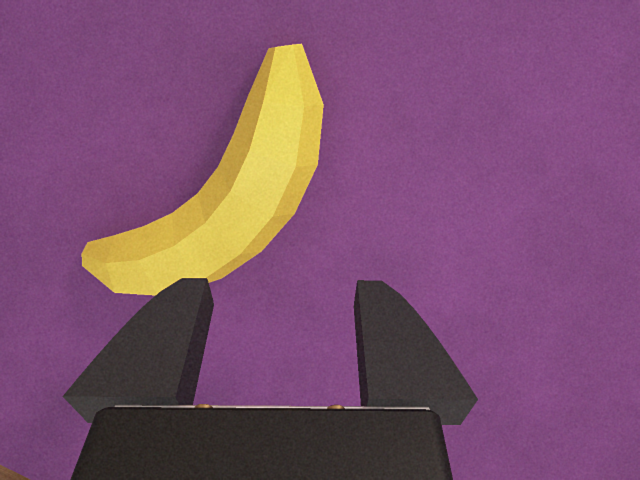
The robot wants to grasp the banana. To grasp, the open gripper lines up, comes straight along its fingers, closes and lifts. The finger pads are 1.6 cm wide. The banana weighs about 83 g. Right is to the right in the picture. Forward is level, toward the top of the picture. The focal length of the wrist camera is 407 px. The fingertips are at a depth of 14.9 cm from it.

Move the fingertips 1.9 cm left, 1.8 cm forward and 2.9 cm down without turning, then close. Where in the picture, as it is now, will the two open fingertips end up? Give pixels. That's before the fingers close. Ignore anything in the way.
[176, 215] and [305, 217]

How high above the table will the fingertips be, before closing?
1.5 cm

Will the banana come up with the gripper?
No

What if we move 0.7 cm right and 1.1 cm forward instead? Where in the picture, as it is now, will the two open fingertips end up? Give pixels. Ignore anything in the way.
[226, 264] and [375, 266]

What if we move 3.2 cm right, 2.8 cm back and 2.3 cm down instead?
[300, 317] and [418, 319]

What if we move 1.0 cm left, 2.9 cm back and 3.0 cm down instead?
[211, 310] and [325, 311]

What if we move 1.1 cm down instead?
[217, 275] and [352, 277]

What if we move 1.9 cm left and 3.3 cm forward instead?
[141, 206] and [301, 209]
